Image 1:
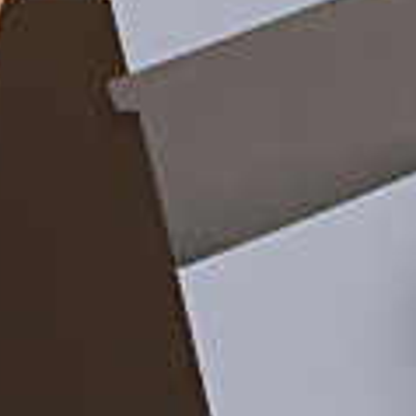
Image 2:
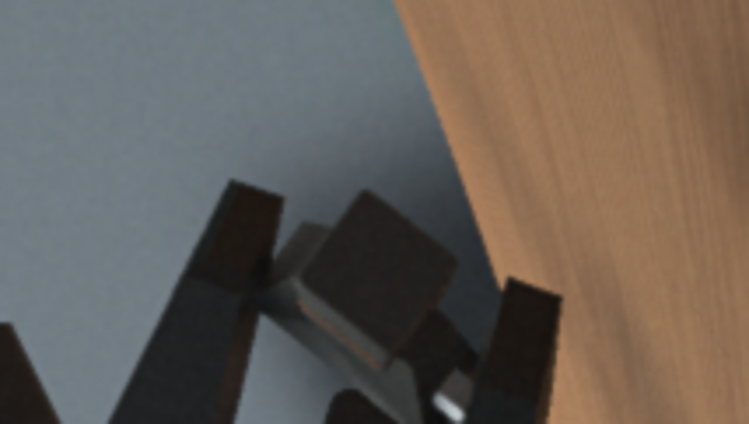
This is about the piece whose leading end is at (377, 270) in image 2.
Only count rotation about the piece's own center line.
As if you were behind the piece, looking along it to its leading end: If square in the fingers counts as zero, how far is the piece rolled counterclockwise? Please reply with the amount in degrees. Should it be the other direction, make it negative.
19
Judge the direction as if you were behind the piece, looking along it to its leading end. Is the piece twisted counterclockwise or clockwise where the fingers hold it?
Counterclockwise
